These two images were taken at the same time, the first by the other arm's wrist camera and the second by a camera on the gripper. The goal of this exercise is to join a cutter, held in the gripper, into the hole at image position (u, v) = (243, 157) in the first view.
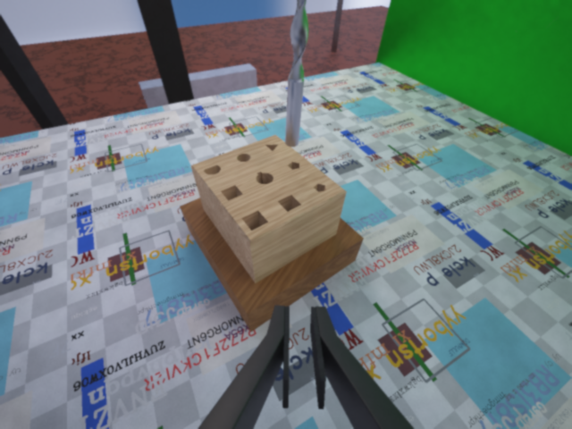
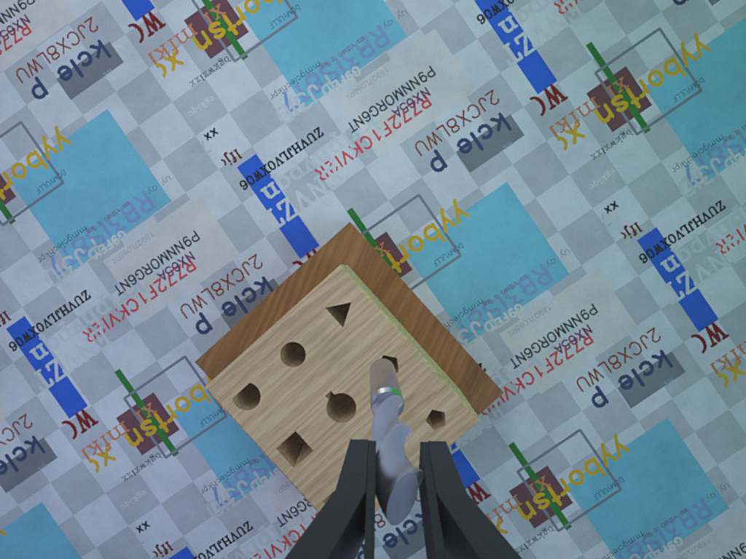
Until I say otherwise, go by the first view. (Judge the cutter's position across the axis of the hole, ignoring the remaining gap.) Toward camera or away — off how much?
11.4 mm toward the camera.
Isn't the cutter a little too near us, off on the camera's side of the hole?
Yes
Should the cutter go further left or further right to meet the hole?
left
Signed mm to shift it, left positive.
43.1 mm
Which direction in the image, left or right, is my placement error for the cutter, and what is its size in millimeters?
Right, 43.1 mm
